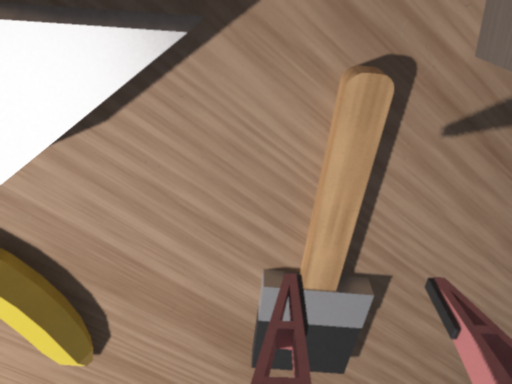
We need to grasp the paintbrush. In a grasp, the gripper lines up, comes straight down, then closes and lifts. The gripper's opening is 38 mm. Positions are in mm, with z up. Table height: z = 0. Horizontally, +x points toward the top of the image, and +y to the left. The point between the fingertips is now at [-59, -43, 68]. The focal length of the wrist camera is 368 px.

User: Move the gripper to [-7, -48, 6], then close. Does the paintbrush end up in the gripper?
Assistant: No.

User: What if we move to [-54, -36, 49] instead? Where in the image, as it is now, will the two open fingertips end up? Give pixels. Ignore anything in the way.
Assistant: [276, 227] and [386, 230]

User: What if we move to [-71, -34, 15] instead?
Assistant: [267, 214] and [352, 216]

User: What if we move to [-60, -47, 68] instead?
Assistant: [311, 282] and [435, 285]

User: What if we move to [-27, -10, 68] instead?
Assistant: [180, 190] and [324, 193]

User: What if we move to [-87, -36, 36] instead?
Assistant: [272, 272] and [363, 275]

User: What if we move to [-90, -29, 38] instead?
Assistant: [255, 281] and [346, 284]

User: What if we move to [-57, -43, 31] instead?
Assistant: [292, 207] and [390, 210]

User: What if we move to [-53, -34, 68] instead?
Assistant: [272, 265] and [399, 268]
